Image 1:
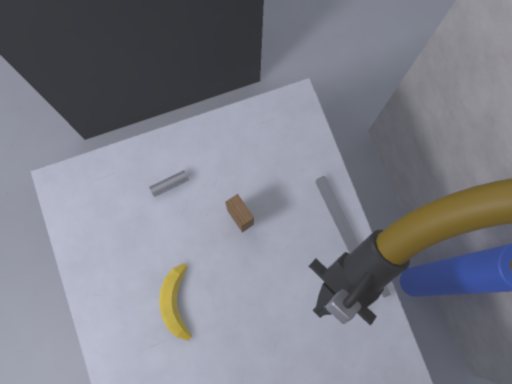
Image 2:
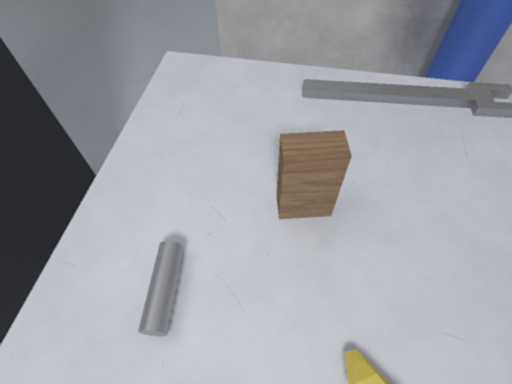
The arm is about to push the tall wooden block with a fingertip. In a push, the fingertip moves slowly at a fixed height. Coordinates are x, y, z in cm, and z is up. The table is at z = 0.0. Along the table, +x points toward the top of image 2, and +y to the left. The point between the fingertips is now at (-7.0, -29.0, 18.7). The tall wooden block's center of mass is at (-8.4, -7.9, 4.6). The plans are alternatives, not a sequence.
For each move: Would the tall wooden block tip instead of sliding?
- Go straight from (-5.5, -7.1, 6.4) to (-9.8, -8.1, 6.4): Yes
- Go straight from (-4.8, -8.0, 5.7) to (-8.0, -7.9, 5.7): Yes
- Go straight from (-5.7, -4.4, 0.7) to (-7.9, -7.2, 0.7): No
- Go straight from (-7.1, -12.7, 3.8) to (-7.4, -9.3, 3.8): No
